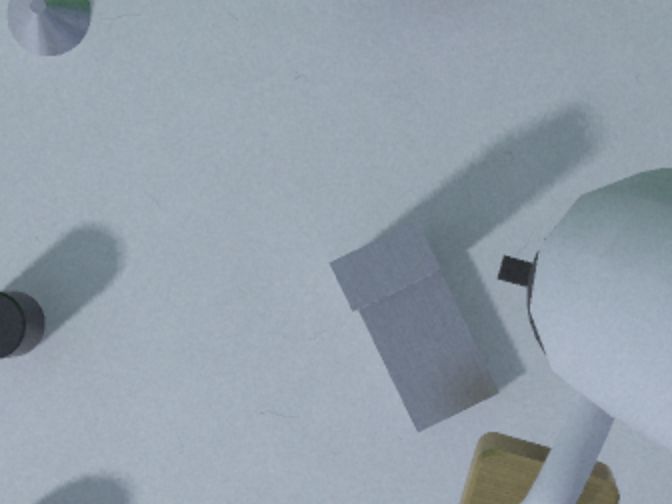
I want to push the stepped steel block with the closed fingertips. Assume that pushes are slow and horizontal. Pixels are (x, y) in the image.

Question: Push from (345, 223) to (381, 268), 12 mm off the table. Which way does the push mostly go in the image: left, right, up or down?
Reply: down

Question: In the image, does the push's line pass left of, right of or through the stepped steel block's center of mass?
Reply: Through it

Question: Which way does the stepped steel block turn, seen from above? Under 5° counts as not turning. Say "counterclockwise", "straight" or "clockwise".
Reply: straight
